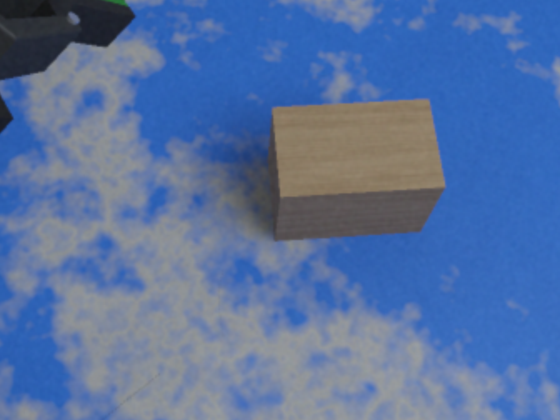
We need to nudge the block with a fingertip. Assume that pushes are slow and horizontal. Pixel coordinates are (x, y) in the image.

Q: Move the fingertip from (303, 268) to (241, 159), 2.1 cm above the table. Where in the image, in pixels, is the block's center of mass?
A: (349, 172)

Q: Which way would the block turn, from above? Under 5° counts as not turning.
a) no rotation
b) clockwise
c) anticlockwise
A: b
